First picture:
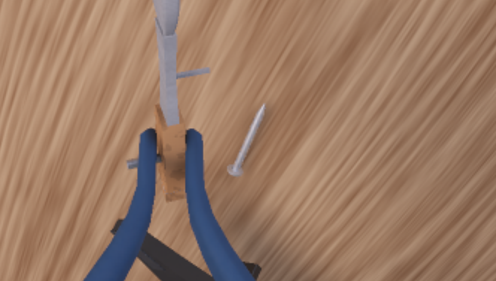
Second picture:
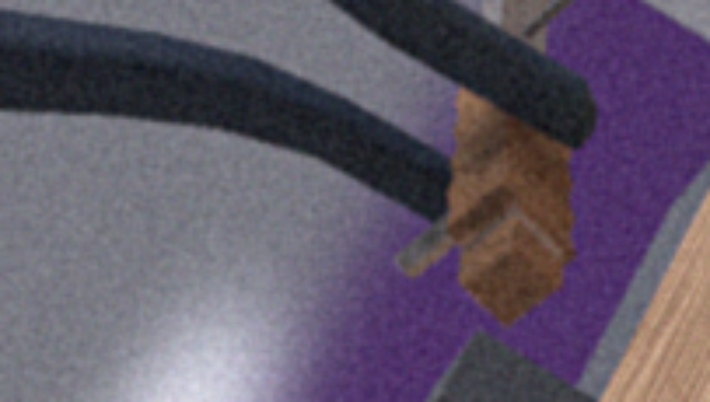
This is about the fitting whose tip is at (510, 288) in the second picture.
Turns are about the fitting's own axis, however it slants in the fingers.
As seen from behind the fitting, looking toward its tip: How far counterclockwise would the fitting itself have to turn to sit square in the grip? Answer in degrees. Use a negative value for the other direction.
-15
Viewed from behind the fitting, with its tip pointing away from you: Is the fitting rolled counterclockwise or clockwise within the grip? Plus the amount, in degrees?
15° counterclockwise
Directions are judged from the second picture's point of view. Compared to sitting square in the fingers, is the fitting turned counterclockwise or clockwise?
Clockwise
